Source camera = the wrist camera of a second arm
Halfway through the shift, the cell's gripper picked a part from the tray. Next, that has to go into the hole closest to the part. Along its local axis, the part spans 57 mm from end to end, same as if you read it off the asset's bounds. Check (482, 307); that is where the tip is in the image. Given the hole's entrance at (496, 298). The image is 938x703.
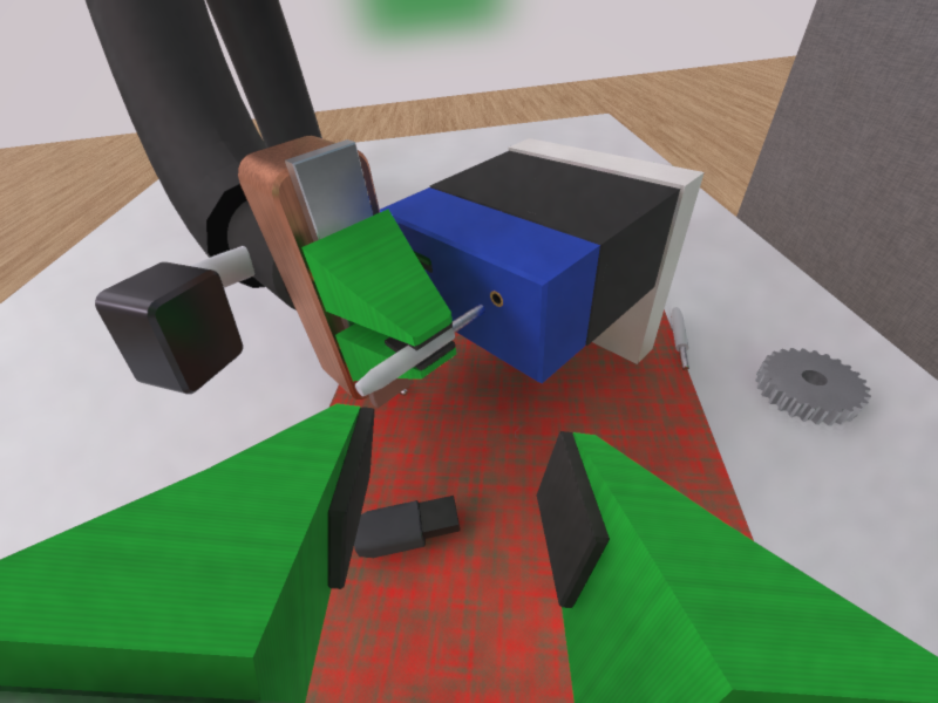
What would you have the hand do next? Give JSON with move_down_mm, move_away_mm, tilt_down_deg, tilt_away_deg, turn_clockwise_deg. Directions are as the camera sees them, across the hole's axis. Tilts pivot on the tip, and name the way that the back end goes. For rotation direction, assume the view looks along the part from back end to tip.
{"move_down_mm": 0.2, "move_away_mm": 0.2, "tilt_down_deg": 0, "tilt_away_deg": 0, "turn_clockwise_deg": 0}
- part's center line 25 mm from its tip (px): (433, 340)
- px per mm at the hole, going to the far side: 1.5
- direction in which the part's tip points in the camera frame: [0.72, -0.52, 0.46]
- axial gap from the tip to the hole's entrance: 8 mm
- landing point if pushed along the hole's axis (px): (496, 298)
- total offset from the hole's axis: 0 mm
